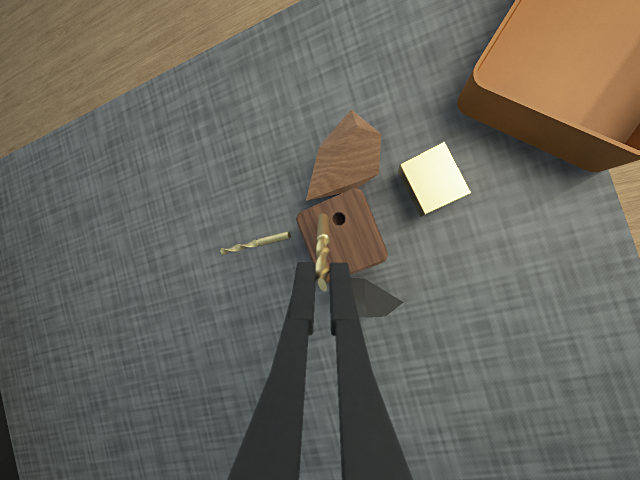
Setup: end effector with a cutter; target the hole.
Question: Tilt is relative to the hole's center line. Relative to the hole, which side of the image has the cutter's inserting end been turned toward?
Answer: Left
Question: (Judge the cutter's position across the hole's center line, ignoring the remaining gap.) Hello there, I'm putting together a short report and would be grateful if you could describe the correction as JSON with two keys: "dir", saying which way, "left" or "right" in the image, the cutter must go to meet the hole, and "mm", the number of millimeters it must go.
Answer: {"dir": "right", "mm": 7.7}
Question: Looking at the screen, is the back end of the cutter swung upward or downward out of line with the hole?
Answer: downward
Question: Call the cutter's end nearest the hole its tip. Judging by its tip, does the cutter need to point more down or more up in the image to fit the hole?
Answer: down
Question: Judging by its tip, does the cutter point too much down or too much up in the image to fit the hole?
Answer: up
